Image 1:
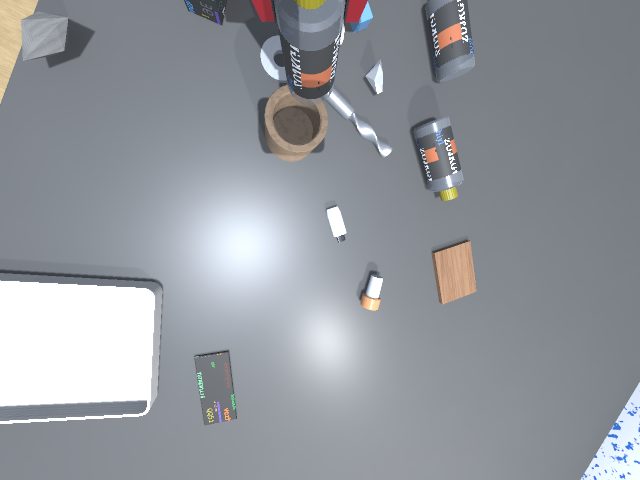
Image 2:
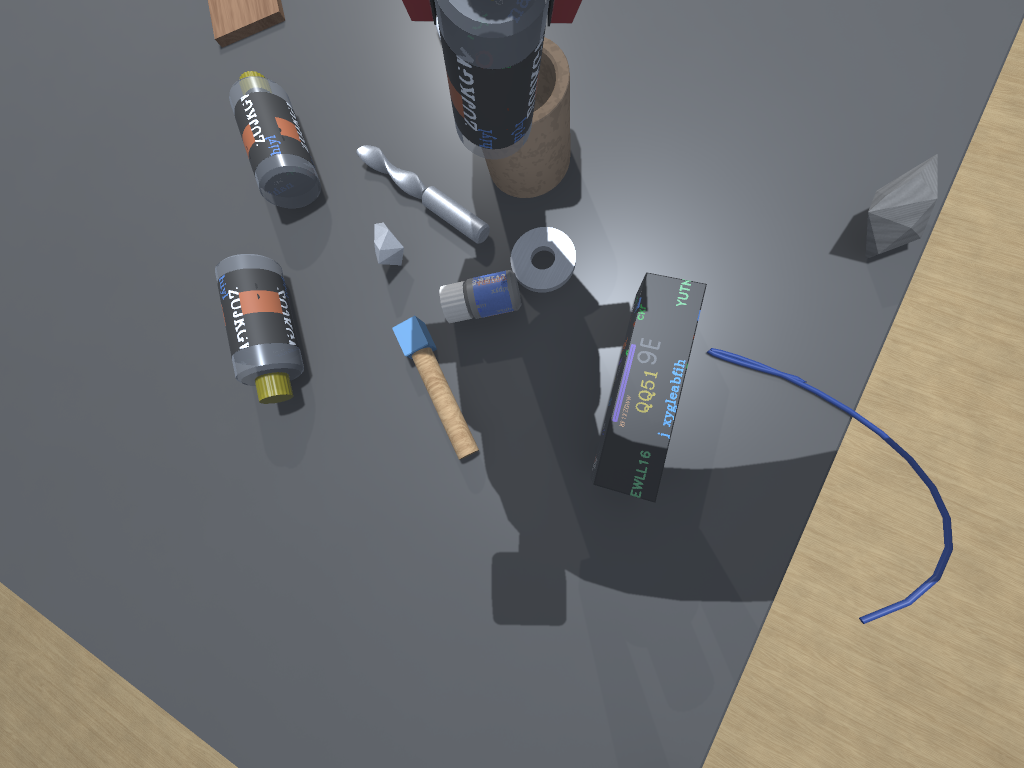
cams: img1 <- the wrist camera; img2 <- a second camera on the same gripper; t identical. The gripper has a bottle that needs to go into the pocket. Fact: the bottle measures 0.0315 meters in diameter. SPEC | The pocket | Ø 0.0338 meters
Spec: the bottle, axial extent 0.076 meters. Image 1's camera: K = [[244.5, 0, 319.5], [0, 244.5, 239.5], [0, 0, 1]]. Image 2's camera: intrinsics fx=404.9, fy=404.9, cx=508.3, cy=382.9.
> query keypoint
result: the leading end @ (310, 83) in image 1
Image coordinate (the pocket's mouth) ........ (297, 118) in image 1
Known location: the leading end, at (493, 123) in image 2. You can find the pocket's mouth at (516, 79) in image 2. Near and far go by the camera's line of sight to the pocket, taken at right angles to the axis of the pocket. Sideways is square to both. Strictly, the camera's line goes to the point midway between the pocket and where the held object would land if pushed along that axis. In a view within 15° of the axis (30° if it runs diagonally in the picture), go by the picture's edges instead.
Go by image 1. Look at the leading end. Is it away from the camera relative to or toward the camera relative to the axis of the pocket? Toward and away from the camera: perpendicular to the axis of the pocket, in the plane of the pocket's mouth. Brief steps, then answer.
Image 1: leading end at (310, 83), pocket at (297, 118)
Image 2: leading end at (493, 123), pocket at (516, 79)
Let g be the gap along the axis, d the offset away from image 1's camera, and s the offset to the right in image 1
s ≈ -0.3 mm
In image 1 it looks 23.8 mm out along the axis: 0.3 g + 0.95 d = 23.8
In image 2 it looks -12.4 mm out along the axis: 0.7 g - 0.61 d + 0.36 s = -12.4
Solving: g = 3.3 mm, d = 24.0 mm
So: away

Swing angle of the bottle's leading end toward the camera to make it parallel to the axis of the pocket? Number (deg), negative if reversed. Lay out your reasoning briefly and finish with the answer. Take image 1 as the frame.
Leading end at (310, 83)
50 mm back along its center line: (310, 20)
If it were straight, that would be at (328, 38)
The difference has a component of 7.5 px away from the camera
At about 2.18 px/mm, that's 7.5 / 2.18 = 3.4 mm
Its upper end leans asin(3.4 / 50) = 4° that way, so its leading end points toward the camera
So: -4

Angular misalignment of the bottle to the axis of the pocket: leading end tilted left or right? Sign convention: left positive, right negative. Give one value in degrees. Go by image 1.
-13

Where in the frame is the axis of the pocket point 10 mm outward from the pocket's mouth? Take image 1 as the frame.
(299, 114)

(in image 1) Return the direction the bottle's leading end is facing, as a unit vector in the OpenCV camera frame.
[-0.03, -0.03, 1.00]

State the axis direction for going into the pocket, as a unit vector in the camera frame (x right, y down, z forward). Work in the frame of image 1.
[-0.21, -0.17, 0.96]

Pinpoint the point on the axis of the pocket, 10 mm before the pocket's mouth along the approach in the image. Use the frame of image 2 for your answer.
(512, 58)

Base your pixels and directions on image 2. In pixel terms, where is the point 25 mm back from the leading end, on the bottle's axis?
(493, 79)

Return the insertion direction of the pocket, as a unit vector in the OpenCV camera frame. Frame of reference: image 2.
[0.15, 0.12, 0.98]

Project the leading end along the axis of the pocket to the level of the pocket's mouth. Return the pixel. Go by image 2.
(495, 129)

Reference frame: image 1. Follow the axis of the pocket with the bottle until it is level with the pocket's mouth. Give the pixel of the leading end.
(309, 85)

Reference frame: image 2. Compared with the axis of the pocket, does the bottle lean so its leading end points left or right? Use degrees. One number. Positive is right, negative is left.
-9

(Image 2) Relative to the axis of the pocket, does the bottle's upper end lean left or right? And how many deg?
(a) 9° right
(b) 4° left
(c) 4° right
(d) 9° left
a

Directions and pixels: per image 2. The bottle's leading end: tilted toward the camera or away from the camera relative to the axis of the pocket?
away

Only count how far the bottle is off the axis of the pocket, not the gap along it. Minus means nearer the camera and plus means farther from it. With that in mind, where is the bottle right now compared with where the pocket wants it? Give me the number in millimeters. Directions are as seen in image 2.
-20.2 mm

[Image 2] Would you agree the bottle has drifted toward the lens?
Yes
